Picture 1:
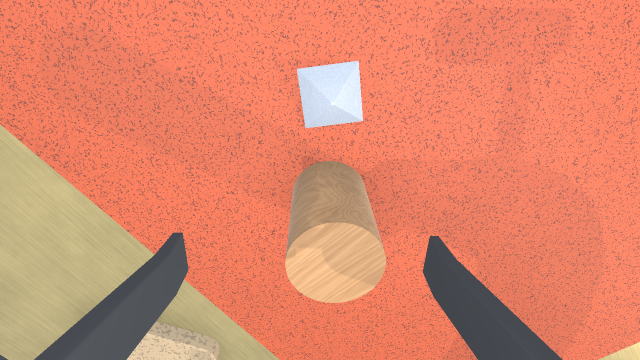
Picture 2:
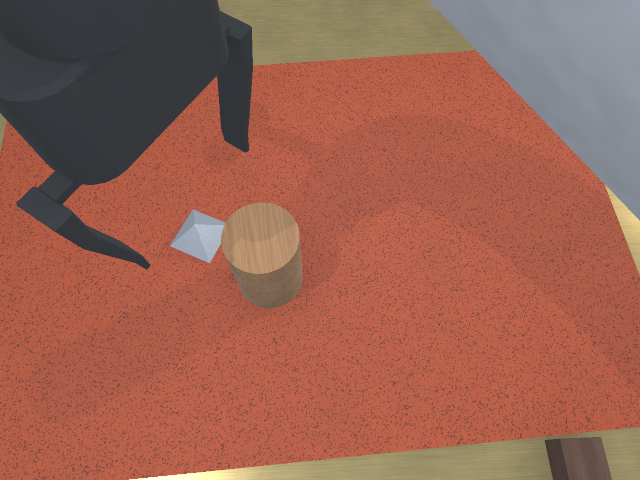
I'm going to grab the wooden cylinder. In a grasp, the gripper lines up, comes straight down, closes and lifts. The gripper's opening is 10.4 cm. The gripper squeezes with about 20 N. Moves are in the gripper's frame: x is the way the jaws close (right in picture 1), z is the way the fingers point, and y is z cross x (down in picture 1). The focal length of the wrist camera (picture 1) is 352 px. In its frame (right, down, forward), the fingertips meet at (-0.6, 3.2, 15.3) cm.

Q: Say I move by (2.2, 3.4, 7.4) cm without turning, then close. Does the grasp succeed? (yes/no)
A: yes
